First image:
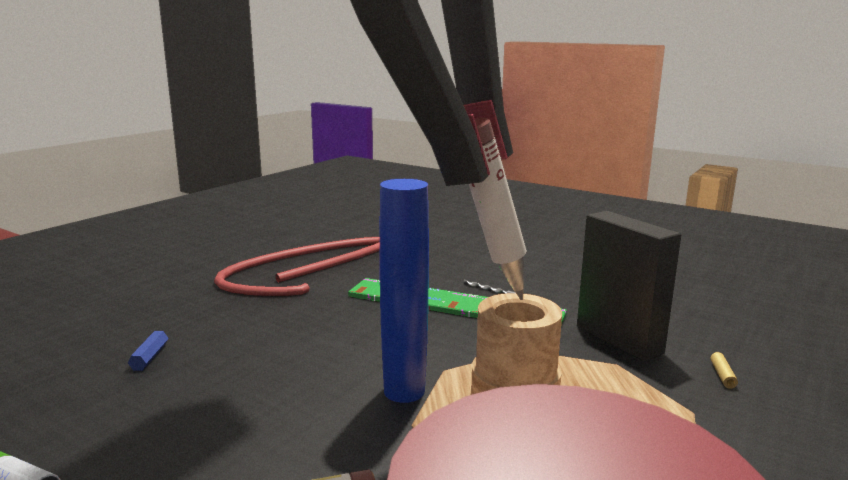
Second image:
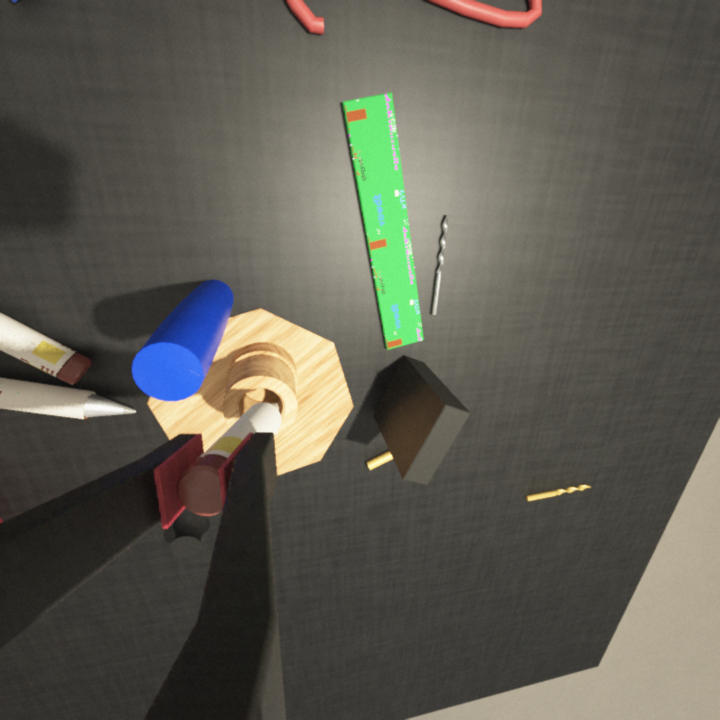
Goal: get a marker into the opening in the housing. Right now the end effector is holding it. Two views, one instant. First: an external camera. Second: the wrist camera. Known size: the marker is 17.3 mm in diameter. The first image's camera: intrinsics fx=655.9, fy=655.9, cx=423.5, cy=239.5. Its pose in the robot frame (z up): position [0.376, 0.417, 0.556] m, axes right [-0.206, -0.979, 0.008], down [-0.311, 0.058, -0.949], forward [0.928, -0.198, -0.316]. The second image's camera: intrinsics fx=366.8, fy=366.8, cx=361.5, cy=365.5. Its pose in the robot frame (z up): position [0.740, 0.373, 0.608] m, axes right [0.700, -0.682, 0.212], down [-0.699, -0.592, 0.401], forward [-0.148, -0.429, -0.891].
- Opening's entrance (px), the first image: (519, 309)
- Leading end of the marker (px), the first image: (521, 299)
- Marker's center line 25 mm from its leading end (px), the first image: (509, 255)
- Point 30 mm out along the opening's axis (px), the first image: (523, 251)
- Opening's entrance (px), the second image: (260, 408)
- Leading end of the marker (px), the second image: (276, 403)
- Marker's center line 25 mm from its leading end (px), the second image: (263, 418)
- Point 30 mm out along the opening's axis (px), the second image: (258, 439)
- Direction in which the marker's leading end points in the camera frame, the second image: [0.02, -0.20, 0.98]
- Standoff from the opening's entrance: 1.6 mm
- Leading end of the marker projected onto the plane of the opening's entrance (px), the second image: (276, 402)
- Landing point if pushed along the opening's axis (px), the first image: (521, 302)

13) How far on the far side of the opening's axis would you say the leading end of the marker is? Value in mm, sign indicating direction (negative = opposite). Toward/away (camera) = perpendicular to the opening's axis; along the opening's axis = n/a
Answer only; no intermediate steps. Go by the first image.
9.3

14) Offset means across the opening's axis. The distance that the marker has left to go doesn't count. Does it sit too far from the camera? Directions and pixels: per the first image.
Yes.

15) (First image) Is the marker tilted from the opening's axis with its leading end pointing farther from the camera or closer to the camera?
Farther

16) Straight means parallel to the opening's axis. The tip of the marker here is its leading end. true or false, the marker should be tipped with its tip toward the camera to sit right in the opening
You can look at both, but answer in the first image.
true

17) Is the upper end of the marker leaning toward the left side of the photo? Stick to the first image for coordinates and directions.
Yes

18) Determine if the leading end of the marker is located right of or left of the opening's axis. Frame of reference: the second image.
Right

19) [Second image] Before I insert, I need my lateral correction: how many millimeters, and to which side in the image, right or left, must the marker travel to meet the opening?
8.4 mm, left
